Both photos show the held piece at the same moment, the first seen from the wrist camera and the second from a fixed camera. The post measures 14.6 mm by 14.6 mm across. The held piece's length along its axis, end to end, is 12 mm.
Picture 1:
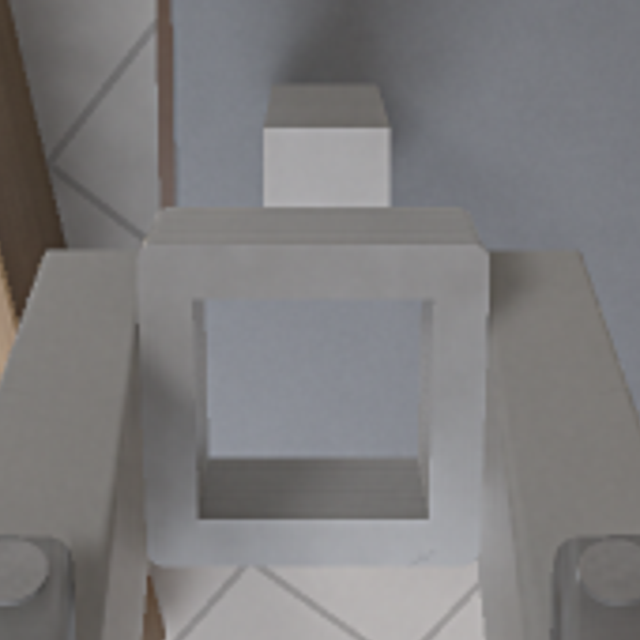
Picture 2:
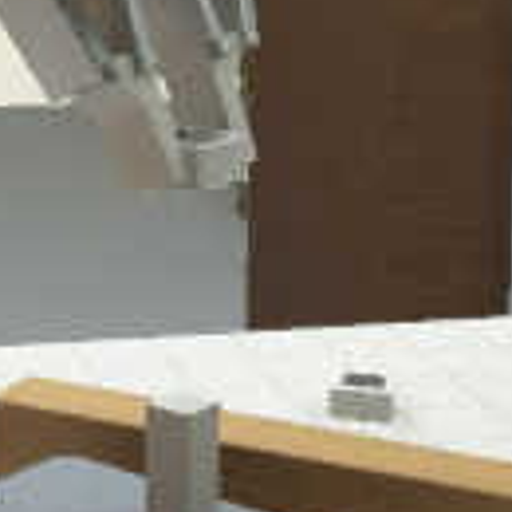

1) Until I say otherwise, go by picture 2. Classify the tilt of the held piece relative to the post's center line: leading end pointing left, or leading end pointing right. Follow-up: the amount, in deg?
0°

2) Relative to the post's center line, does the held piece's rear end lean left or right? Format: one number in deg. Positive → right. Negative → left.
0

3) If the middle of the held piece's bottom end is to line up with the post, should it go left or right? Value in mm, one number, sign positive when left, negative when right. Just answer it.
+1

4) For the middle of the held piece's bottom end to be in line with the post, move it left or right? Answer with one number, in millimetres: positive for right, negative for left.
-1

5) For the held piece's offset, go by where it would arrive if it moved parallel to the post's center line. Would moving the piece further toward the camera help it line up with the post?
Yes

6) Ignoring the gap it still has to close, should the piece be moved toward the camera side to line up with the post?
Yes

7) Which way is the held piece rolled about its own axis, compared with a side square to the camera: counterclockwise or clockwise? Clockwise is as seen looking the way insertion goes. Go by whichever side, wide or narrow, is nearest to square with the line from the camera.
Clockwise
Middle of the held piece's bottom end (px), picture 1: (313, 358)
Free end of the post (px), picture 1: (326, 188)
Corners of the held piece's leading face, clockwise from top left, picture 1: (153, 206), (472, 206), (463, 500), (162, 500)
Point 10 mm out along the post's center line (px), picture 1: (327, 207)
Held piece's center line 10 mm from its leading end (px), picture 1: (313, 402)
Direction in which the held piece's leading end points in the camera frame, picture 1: [0.00, -0.25, 0.97]
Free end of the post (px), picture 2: (183, 402)
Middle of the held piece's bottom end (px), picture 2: (188, 179)
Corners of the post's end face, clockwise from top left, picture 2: (146, 403), (177, 390), (219, 401), (189, 415)
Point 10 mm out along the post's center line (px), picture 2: (183, 367)
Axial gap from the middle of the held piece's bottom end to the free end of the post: 63 mm
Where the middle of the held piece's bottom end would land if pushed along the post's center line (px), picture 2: (186, 400)
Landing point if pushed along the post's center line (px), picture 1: (313, 189)
